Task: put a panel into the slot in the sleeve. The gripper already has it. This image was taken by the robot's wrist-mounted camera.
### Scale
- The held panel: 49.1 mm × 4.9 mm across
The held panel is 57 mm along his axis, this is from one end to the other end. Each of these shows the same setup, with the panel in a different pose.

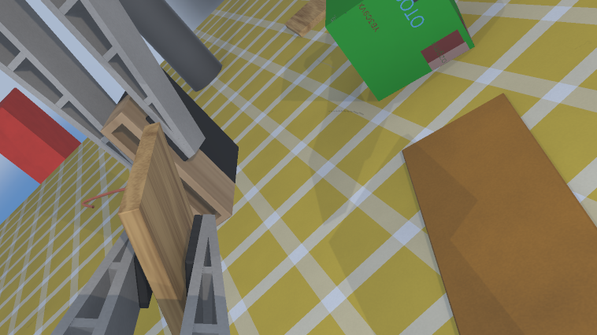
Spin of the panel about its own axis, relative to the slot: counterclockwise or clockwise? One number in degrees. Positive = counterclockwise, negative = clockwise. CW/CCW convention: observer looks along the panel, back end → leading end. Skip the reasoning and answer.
-27
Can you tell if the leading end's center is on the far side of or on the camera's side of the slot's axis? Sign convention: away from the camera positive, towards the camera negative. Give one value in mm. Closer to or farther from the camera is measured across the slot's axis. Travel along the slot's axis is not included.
-4
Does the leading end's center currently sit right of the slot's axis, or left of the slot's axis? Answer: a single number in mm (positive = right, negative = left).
+4
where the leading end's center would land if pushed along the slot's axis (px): x=182, y=170
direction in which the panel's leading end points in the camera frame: [-0.08, -0.49, 0.87]

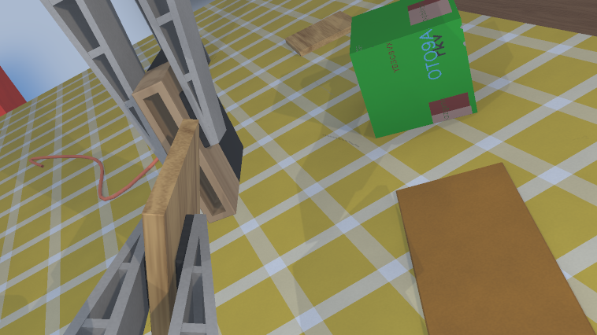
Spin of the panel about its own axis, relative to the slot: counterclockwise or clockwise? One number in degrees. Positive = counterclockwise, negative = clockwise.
-27
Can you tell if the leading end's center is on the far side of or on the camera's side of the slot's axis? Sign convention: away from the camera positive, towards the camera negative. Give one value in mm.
+4
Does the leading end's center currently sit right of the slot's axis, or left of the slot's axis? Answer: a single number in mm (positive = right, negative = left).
+4
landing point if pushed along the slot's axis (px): x=196, y=172
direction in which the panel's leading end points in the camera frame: [0.04, -0.52, 0.85]
